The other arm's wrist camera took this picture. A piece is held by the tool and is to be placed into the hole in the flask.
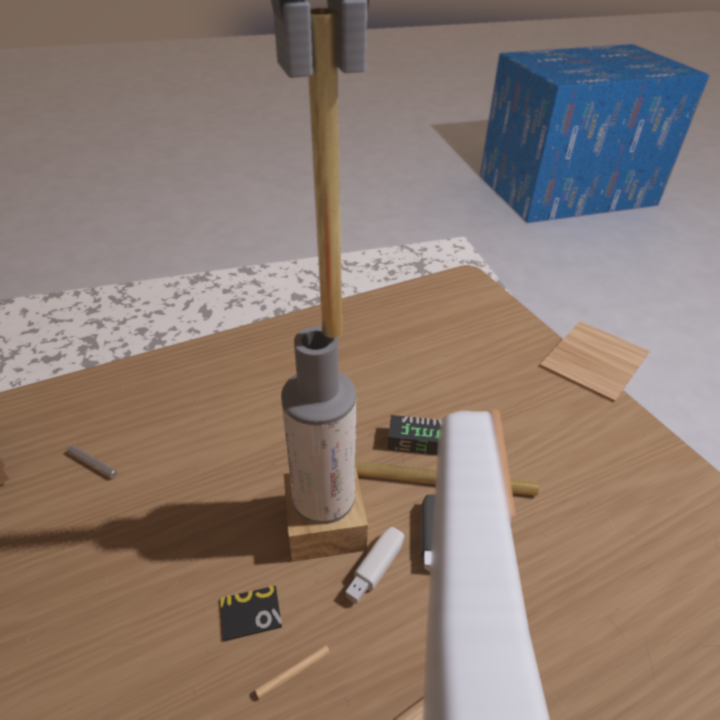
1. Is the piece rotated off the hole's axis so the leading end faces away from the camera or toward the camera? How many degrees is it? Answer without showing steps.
away, 3 deg
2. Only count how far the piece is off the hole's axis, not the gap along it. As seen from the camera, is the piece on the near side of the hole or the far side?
far
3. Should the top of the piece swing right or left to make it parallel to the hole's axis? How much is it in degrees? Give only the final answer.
right, 1 deg
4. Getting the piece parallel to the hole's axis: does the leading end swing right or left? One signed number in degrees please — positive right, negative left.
-1
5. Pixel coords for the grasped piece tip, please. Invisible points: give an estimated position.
[332, 330]
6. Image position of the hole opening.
[315, 340]
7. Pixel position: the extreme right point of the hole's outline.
[331, 339]
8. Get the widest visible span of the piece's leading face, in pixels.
21 px
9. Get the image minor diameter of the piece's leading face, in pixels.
14 px
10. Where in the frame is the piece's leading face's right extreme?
[342, 330]
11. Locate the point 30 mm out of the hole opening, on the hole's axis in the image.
[313, 285]
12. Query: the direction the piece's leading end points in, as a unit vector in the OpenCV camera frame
[0.00, 0.72, 0.70]
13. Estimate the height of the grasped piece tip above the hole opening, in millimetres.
4.3 mm
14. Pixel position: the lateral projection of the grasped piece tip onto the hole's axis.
[315, 332]
